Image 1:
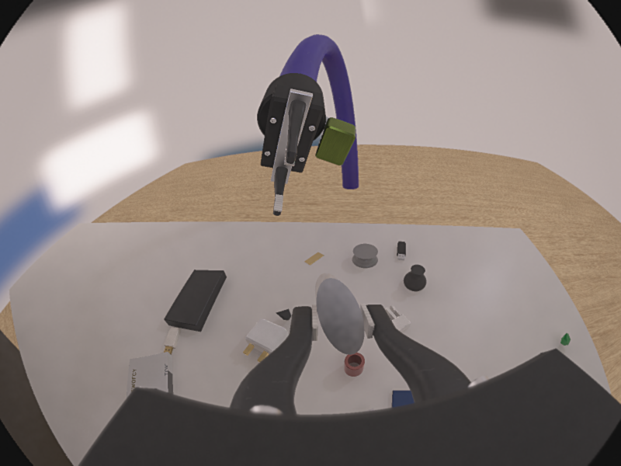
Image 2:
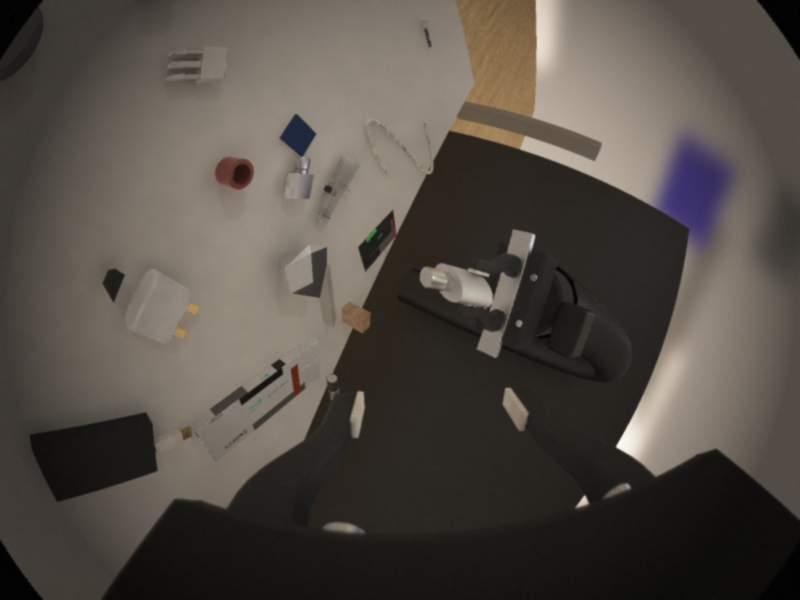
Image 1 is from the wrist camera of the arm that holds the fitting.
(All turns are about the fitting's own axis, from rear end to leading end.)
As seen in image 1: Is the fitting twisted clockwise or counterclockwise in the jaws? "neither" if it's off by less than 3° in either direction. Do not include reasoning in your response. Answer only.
counterclockwise
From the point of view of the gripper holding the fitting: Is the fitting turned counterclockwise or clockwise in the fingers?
counterclockwise
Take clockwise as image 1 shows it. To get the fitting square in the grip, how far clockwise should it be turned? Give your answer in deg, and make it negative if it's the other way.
20
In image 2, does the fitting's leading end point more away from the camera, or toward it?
toward
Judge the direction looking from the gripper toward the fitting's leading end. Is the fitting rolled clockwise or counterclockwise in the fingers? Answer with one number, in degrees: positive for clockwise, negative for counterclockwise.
-20
